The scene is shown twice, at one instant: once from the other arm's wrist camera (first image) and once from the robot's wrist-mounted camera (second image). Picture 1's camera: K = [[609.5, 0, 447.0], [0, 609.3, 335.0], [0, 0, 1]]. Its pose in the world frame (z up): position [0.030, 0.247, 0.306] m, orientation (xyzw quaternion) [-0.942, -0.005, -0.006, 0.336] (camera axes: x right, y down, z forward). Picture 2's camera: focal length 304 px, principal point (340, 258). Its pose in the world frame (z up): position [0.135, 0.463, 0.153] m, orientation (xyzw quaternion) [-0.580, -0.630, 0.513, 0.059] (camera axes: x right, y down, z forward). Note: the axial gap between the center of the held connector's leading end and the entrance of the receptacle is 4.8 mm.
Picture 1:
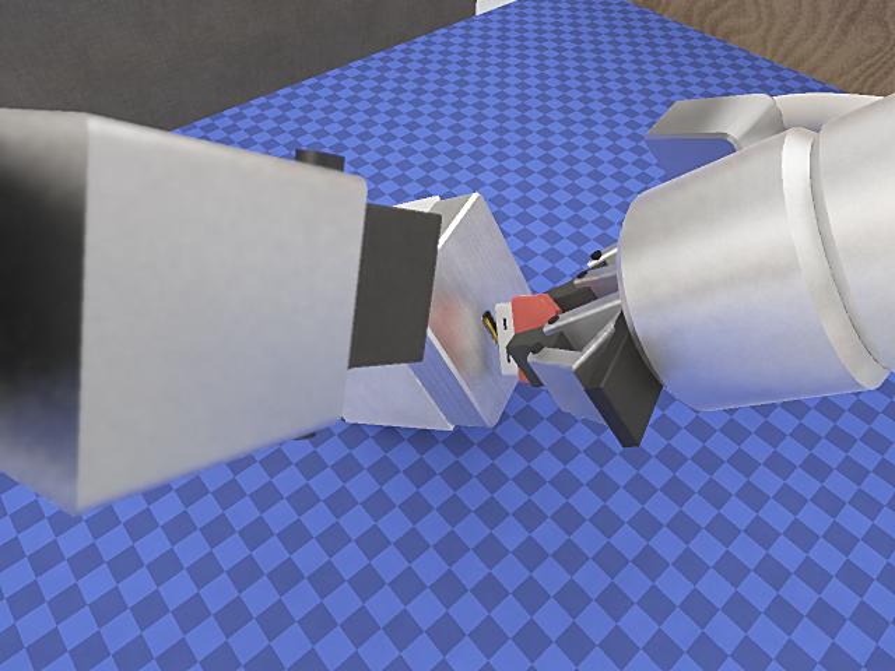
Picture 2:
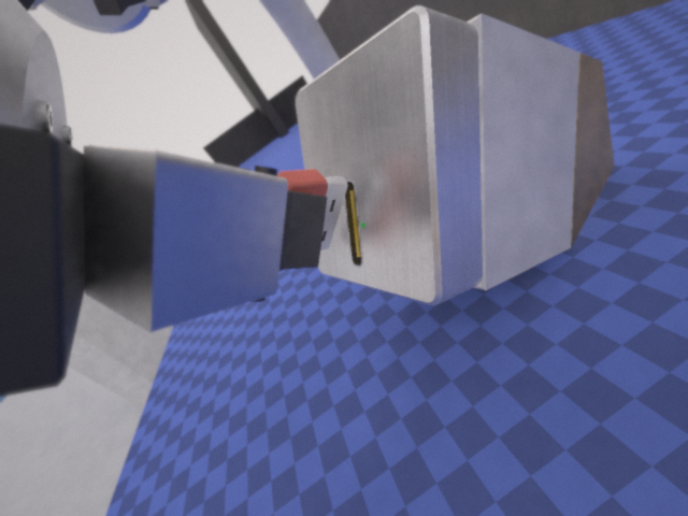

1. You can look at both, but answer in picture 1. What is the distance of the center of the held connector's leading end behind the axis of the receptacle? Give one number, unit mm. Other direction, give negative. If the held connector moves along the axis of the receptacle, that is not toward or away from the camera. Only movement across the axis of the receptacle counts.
-5.9
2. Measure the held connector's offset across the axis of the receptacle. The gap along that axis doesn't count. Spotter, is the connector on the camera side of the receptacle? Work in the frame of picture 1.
Yes
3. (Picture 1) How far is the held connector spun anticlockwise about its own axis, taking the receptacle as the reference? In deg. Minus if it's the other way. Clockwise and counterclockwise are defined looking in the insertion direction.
-36.4
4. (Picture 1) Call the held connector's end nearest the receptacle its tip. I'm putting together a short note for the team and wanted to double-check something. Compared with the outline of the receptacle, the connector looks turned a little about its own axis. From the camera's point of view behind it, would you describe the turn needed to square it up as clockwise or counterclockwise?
Counterclockwise
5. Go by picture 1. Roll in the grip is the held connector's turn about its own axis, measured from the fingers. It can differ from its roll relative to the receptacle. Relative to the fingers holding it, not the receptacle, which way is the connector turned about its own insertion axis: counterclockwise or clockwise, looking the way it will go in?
Clockwise
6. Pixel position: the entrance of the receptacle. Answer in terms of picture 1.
(499, 340)
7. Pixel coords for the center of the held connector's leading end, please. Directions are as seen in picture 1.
(501, 339)
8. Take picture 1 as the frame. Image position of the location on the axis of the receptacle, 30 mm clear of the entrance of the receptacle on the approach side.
(564, 337)
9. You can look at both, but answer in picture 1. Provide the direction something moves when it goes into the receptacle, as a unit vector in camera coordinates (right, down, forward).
[-0.78, 0.03, 0.63]
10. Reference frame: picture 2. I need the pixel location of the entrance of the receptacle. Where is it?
(353, 224)
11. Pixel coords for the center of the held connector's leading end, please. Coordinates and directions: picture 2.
(334, 215)
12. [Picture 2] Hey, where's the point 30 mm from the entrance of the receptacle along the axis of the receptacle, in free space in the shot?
(274, 240)
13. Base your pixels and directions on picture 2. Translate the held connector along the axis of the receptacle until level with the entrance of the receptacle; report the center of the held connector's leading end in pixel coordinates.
(344, 213)
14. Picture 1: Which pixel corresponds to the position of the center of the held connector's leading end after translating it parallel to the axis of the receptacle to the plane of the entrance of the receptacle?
(491, 340)
